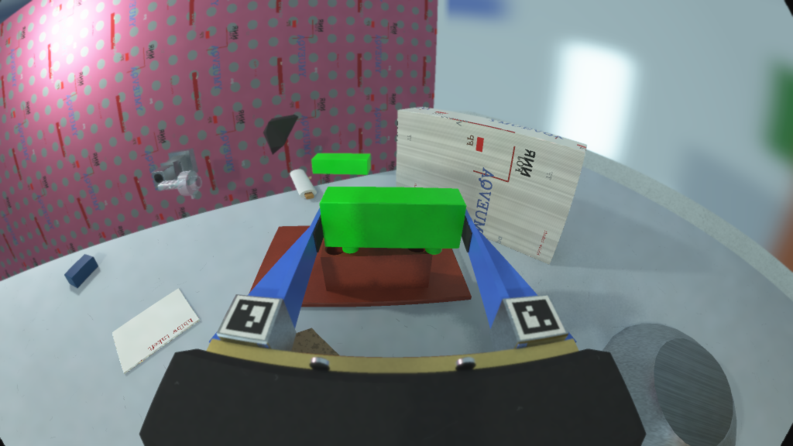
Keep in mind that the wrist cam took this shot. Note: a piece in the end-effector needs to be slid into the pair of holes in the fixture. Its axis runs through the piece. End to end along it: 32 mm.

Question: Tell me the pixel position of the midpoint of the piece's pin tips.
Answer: (392, 249)
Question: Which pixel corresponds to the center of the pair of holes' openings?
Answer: (376, 247)
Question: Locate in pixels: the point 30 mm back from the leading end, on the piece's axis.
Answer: (393, 197)
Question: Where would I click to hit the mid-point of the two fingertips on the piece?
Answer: (392, 212)
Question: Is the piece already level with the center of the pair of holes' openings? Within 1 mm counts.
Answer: yes
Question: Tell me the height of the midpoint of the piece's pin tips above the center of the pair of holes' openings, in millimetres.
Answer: 0.1 mm
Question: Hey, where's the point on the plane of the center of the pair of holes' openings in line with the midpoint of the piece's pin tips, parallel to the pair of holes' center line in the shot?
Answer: (392, 250)
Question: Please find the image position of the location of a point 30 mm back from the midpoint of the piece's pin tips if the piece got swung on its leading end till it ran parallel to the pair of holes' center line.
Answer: (393, 197)
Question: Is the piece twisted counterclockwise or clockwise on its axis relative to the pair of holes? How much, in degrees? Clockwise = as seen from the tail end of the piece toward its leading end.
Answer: clockwise, 5°
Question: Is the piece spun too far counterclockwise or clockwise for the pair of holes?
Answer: Clockwise
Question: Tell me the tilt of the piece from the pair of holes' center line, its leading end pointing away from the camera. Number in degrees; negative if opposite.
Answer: 0
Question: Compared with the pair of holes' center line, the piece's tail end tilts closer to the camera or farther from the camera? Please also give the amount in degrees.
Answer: 0°
